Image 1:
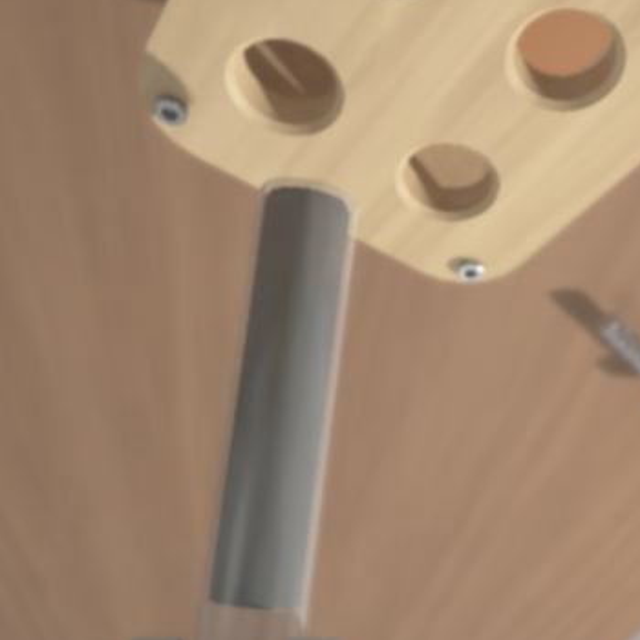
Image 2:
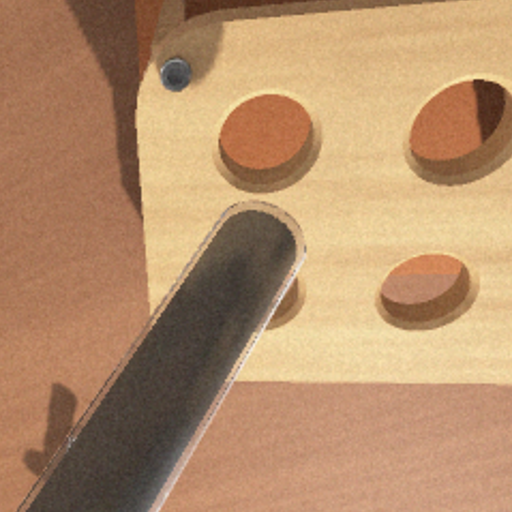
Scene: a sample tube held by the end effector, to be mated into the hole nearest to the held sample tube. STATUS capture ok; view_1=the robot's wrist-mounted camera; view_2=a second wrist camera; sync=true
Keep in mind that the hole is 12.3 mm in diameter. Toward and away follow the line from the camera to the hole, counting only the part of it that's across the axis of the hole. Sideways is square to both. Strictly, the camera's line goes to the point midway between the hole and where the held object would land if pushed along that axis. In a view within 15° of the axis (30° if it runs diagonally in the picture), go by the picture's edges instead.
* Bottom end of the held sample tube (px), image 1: [309, 193]
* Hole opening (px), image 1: [285, 88]
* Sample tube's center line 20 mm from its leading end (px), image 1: [286, 362]
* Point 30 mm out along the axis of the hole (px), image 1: [240, 273]
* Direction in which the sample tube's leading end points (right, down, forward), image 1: [0.11, -0.99, 0.11]
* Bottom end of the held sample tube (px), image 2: [263, 235]
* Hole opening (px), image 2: [265, 144]
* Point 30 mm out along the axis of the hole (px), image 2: [280, 265]
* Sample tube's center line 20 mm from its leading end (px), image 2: [188, 352]
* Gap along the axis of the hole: 13.8 mm
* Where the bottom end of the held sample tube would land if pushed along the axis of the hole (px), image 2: [259, 184]
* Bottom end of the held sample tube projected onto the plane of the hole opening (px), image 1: [325, 116]
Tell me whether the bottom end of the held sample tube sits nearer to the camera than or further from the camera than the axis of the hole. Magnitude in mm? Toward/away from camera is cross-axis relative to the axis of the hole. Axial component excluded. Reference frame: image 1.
2.3 mm further
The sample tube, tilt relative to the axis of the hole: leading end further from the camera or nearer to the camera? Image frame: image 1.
Nearer
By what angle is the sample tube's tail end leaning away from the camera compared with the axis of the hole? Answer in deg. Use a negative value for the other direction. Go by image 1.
28.0
